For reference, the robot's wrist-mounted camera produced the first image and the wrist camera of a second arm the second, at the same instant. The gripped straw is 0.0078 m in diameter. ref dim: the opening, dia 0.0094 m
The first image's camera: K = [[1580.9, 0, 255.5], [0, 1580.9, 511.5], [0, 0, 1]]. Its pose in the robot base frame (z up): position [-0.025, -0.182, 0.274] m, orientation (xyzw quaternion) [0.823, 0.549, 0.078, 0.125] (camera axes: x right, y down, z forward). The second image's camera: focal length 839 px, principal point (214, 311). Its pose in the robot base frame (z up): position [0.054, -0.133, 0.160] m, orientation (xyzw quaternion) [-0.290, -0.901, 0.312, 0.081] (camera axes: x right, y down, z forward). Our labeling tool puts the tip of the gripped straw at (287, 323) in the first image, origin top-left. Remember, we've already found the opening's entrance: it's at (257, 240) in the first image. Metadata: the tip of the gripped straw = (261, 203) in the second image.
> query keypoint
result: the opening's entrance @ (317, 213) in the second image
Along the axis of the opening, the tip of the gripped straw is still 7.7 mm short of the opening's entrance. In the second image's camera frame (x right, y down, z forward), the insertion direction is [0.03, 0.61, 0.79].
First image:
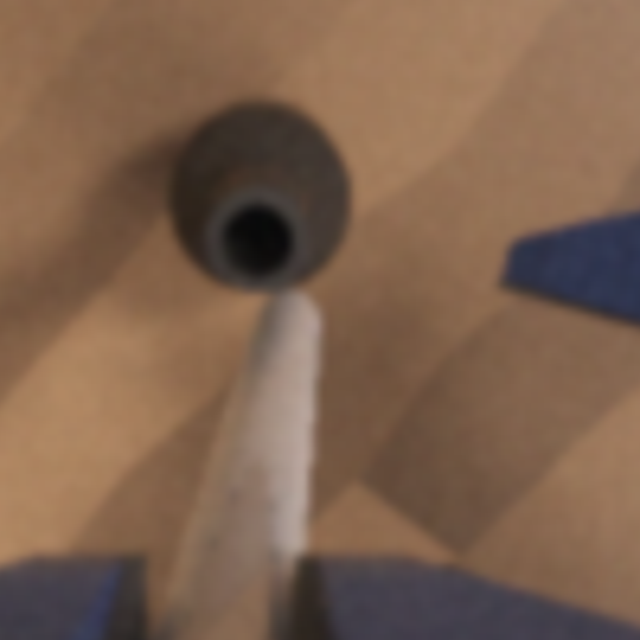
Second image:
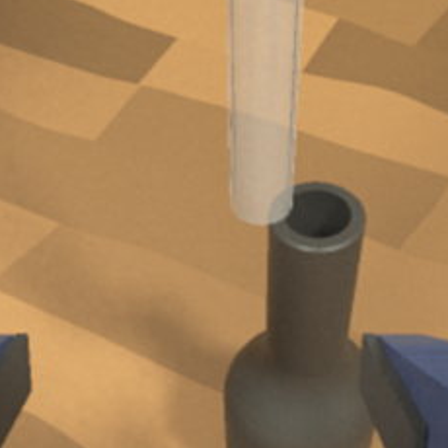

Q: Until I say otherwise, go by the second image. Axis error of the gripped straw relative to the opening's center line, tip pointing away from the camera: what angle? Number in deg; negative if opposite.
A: -2.5

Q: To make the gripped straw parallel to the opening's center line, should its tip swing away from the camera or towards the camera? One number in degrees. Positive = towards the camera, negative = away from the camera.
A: -2.5

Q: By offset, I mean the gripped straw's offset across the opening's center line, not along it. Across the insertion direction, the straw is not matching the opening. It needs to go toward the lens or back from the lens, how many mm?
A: Back from the lens, 6.2 mm.
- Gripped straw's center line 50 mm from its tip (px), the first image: (269, 413)
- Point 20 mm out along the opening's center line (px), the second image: (327, 95)
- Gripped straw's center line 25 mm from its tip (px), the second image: (264, 25)
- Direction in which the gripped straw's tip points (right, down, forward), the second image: [0.03, 0.64, 0.76]
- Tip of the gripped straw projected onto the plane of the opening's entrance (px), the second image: (260, 244)
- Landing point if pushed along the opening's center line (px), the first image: (286, 312)

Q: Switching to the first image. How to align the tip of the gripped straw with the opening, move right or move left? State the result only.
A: Left

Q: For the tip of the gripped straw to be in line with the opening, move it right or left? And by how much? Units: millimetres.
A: Left, 3.6 mm
